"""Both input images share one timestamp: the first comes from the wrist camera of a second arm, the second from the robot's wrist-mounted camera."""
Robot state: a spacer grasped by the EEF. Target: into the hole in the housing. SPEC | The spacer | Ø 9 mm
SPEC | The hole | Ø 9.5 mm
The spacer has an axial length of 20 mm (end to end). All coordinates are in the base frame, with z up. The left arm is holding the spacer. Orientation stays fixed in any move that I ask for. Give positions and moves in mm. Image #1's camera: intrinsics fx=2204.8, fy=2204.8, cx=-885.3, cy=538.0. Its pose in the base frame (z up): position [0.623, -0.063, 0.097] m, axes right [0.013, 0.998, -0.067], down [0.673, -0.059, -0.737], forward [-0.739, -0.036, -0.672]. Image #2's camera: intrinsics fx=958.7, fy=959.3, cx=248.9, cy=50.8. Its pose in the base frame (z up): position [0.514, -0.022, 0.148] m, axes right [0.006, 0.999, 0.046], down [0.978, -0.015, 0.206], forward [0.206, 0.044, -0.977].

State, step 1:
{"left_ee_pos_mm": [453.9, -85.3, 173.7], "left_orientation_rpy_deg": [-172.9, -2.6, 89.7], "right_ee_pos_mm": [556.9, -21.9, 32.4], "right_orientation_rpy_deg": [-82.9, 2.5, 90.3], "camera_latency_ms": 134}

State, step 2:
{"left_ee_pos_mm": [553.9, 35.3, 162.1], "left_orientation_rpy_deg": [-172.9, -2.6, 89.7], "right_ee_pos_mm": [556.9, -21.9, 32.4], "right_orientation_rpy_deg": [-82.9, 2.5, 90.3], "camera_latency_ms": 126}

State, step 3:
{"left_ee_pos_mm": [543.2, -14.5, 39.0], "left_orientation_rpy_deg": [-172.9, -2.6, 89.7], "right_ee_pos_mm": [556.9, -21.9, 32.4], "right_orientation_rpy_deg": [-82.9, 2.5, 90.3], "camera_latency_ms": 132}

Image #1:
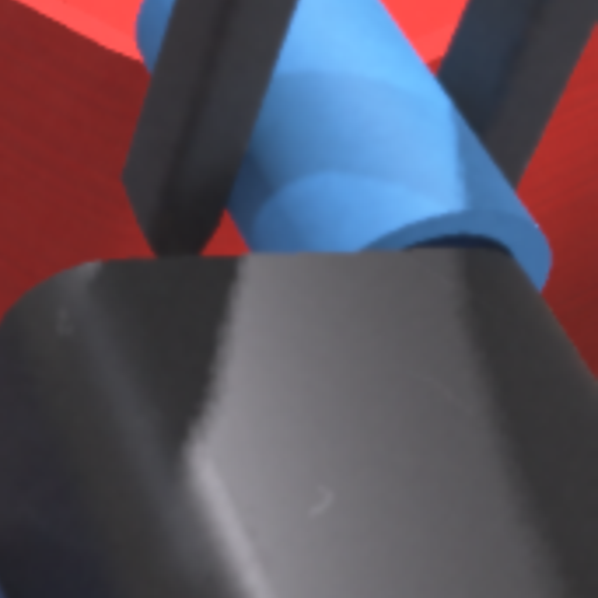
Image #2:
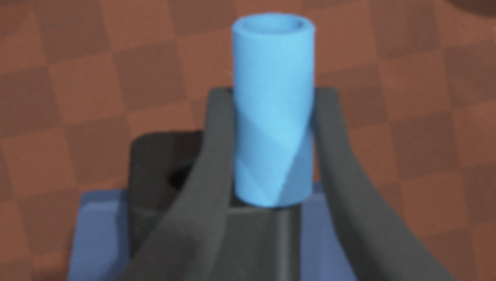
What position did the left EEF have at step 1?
[453.9, -85.3, 173.7]
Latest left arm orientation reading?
[-172.9, -2.6, 89.7]
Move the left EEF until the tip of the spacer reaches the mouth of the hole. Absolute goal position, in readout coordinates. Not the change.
[543.2, -22.1, 33.7]
